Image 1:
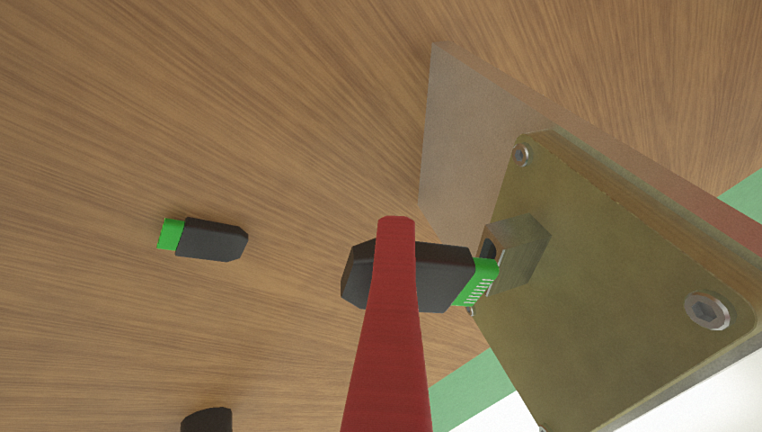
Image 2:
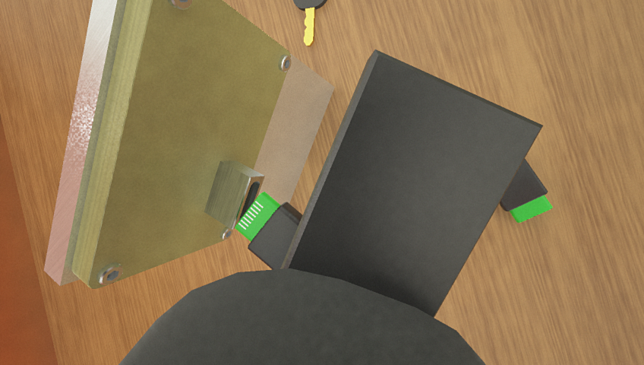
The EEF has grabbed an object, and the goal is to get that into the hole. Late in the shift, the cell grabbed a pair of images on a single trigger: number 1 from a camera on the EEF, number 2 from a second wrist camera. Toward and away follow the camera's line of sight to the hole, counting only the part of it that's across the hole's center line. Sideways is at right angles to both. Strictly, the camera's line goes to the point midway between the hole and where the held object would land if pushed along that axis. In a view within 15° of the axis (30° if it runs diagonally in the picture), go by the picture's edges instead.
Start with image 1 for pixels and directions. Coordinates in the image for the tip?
(481, 283)
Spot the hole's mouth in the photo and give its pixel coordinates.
(485, 262)
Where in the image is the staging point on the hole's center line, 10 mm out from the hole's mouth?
(455, 271)
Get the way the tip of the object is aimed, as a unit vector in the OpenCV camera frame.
[0.95, 0.13, 0.27]
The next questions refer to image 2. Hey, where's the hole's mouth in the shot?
(249, 202)
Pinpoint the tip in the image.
(249, 209)
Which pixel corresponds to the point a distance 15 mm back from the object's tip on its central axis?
(279, 235)
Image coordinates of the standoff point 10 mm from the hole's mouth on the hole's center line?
(268, 213)
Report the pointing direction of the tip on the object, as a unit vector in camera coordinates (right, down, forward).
[-0.77, -0.64, 0.03]
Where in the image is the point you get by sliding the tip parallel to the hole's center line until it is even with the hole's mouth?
(239, 204)
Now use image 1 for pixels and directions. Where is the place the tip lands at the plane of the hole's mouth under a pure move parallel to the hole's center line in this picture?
(496, 279)
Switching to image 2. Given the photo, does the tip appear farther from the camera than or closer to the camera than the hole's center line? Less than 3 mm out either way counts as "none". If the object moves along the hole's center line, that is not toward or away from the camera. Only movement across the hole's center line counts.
closer
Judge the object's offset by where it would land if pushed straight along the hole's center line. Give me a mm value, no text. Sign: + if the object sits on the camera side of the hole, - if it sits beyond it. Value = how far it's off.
5.7
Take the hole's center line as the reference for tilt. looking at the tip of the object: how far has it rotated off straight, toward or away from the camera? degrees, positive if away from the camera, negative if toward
-18°
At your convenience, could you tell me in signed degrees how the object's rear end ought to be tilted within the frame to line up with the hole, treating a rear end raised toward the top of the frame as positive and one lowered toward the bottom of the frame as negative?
+10°
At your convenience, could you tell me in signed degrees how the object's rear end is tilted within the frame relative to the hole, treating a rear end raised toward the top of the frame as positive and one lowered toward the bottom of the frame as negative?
-10°
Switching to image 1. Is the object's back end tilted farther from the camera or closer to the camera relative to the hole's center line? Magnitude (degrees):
9° closer
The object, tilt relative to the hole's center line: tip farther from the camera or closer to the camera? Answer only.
farther
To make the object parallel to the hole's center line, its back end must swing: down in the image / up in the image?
down
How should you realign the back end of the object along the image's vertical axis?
Tilt it down
